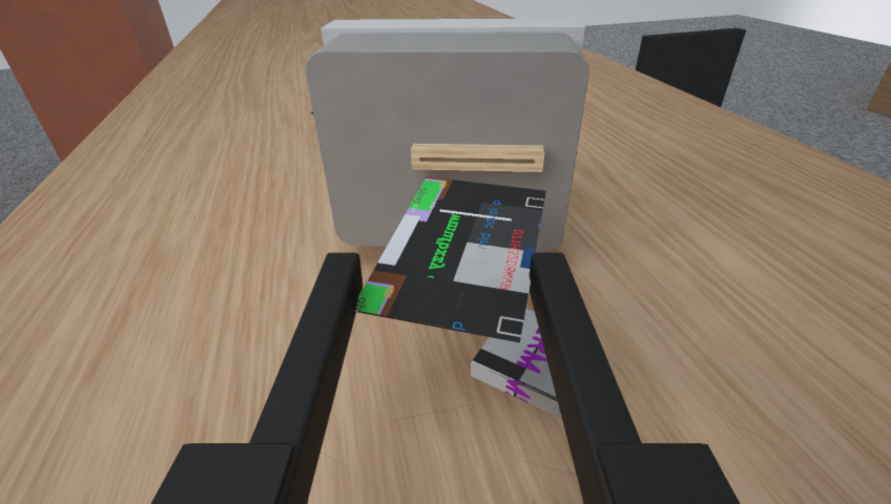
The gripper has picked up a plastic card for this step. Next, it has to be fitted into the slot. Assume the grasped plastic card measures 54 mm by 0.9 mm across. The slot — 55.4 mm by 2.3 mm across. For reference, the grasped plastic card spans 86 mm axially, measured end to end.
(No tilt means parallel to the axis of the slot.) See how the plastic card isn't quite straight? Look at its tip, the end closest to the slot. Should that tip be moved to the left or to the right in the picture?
Left
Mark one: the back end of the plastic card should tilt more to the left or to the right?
right
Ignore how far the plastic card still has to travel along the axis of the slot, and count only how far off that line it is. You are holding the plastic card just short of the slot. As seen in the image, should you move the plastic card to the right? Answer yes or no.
No
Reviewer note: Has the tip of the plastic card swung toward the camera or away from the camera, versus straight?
The tip has swung 4° toward the camera.
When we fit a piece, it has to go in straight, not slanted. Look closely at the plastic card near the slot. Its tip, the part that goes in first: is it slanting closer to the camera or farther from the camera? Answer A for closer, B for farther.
A
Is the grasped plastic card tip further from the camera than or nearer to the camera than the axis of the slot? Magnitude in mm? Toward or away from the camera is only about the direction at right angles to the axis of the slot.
1 mm further
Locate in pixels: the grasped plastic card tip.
(484, 184)
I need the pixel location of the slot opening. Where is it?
(476, 160)
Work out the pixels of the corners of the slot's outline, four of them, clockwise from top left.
(419, 157), (534, 159), (534, 163), (419, 161)
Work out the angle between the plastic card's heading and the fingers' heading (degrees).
17
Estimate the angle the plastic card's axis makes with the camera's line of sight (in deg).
32
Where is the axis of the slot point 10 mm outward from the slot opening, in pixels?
(476, 169)
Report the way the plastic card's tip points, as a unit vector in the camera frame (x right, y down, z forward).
[0.25, -0.62, 0.75]
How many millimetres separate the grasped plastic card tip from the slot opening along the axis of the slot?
21 mm
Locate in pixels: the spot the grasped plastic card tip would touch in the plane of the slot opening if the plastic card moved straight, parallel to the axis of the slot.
(485, 163)
